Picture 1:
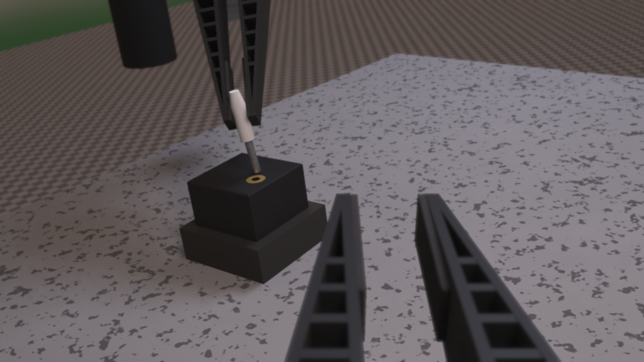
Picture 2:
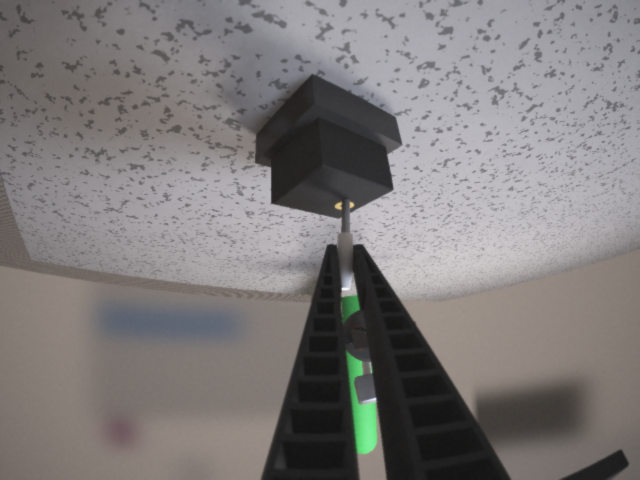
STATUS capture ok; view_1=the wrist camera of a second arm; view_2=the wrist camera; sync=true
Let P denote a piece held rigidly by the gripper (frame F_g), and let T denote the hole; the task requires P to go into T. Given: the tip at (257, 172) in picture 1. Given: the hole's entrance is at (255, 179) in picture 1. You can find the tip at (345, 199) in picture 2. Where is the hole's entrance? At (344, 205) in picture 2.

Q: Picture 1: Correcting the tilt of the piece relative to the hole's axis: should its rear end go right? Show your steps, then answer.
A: Tip at (257, 172)
30 mm back along its center line: (241, 116)
If it were straight, that would be at (247, 115)
The difference has a component of 6.6 px left
At about 2.08 px/mm, that's 6.6 / 2.08 = 3.2 mm
Its rear end leans asin(3.2 / 30) = 6° that way, so its tip points right
Final answer: yes
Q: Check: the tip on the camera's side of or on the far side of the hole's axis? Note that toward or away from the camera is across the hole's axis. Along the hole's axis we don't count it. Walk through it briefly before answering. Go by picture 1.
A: Picture 1: tip at (257, 172), hole at (255, 179)
Picture 2: tip at (345, 199), hole at (344, 205)
Let g be the gap along the axis, d the offset away from picture 1's camera, and s the offset to the right in picture 1
s ≈ 1.3 mm
In picture 1 it looks 3.2 mm out along the axis: 0.92 g + 0.39 d = 3.2
In picture 2 it looks -2.7 mm out along the axis: 0.92 g - 0.4 d - 0.02 s = -2.7
Solving: g = 0.3 mm, d = 7.4 mm
Final answer: far side
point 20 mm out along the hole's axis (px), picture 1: (249, 141)
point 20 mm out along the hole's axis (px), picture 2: (348, 243)
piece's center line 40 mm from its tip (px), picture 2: (344, 282)
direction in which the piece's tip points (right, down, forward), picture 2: [0.05, -0.94, 0.33]
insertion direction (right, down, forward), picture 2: [-0.06, -0.95, 0.32]
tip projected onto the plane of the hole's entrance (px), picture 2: (345, 199)
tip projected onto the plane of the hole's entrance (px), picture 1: (257, 173)
